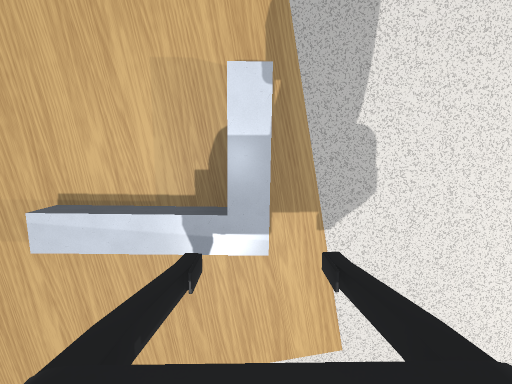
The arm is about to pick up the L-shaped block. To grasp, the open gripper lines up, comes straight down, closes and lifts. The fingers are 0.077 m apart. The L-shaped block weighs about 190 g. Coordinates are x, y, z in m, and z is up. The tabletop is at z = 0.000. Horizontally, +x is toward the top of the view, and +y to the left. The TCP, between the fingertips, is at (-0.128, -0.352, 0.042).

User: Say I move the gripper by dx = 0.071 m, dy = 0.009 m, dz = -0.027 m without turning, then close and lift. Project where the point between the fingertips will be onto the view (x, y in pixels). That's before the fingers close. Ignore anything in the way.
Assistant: (249, 149)

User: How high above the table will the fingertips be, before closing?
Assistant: 0.015 m

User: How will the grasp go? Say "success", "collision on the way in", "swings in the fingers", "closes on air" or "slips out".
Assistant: success
